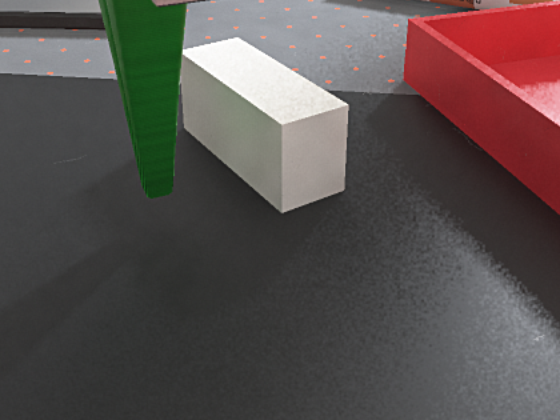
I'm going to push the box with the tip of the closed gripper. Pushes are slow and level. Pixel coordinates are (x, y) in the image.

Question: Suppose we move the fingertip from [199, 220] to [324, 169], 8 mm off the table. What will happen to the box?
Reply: It slides, and turns counterclockwise by about 30° (seen from above).
